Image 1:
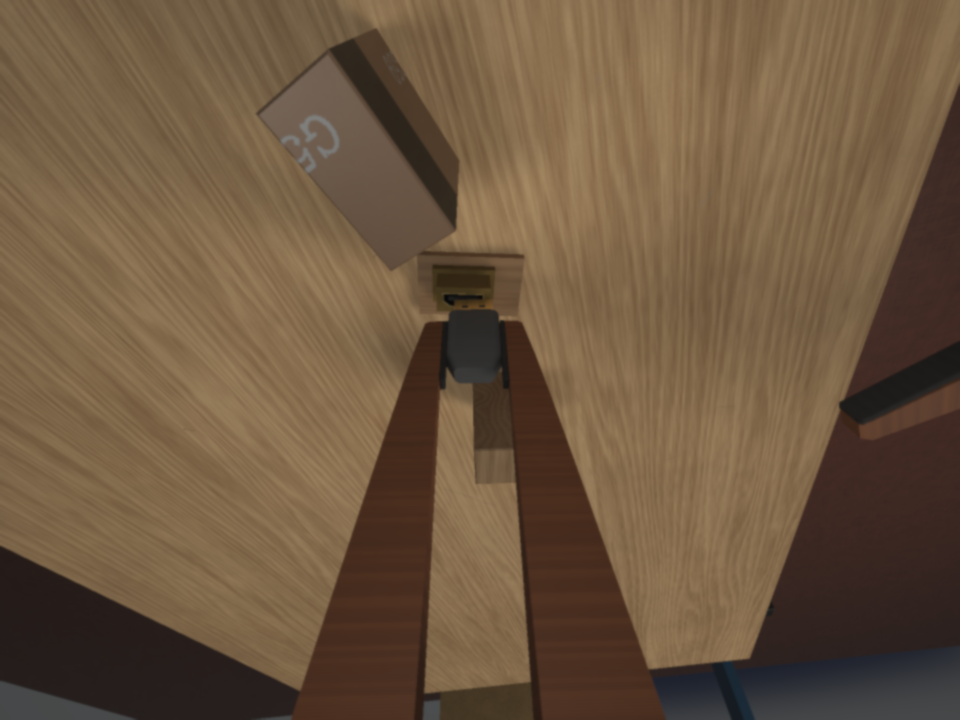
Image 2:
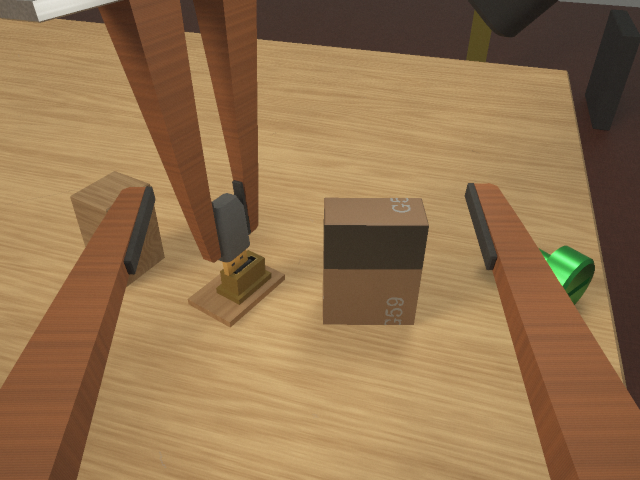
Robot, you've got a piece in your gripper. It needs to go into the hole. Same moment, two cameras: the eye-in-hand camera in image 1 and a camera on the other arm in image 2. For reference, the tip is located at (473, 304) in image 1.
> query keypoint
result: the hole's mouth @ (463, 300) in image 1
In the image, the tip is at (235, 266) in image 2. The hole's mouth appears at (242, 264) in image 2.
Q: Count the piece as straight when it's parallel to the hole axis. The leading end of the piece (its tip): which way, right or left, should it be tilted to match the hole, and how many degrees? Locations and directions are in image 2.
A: Left, 4°

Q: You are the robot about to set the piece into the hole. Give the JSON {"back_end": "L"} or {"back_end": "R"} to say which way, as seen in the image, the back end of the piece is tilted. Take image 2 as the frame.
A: {"back_end": "L"}

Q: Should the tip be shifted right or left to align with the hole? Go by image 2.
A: Right

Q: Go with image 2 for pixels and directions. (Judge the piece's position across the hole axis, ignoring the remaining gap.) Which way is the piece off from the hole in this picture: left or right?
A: left

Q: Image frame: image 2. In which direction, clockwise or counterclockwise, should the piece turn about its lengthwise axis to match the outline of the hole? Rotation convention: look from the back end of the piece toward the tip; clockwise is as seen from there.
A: Clockwise

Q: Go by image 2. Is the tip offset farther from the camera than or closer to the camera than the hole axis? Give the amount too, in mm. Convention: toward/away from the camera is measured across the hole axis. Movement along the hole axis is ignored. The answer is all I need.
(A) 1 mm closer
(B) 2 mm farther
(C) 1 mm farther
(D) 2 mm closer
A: D

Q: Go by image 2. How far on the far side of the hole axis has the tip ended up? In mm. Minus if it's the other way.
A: -2

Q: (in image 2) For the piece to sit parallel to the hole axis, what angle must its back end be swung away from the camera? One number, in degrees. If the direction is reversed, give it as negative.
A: -4

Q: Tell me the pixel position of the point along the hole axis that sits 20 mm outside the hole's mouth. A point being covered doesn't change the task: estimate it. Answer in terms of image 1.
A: (462, 332)

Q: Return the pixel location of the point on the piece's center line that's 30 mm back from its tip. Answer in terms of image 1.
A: (474, 361)

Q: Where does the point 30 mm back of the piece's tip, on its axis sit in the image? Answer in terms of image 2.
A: (224, 212)

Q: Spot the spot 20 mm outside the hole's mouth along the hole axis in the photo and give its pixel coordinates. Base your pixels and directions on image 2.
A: (239, 230)

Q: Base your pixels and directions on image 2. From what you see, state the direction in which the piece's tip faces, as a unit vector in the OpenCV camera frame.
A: [0.07, 0.83, 0.55]

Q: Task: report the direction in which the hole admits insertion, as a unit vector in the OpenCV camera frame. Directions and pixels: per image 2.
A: [-0.01, 0.80, 0.60]

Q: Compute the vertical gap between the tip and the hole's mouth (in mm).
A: 0 mm

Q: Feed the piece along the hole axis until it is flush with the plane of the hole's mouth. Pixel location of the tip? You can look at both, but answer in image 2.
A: (235, 267)

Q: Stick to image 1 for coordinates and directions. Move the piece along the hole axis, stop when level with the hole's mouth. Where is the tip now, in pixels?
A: (473, 303)

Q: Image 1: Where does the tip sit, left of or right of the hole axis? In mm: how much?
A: Right, 4 mm

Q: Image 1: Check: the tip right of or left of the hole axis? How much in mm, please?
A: Right, 4 mm
